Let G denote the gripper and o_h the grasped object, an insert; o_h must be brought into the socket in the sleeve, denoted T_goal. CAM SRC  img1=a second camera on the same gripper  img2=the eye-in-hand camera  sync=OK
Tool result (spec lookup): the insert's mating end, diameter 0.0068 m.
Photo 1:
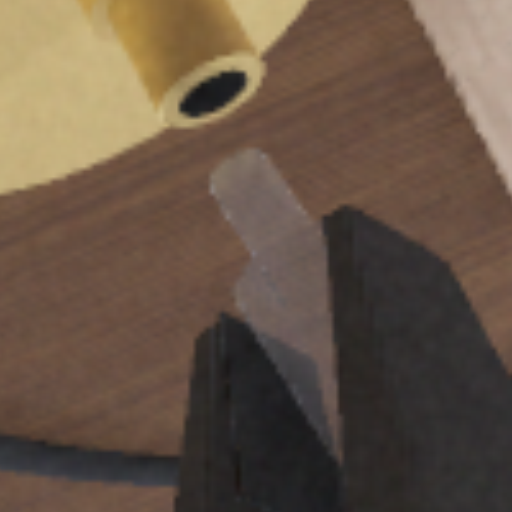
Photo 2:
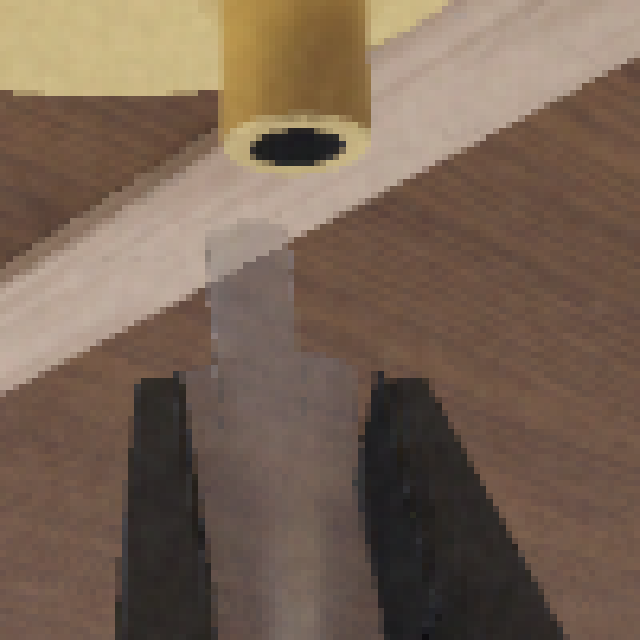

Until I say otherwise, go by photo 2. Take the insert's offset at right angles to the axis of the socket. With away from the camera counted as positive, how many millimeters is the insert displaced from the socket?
2 mm
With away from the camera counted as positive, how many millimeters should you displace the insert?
-2 mm
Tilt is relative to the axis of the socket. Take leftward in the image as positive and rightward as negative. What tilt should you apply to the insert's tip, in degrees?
-5°
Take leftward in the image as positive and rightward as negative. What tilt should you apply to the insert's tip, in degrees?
-5°
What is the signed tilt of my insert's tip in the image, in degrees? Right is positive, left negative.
-5°
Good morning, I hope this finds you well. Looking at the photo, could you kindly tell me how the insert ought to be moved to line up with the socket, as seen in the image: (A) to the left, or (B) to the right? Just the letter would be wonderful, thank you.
B
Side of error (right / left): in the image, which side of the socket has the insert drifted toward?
Left
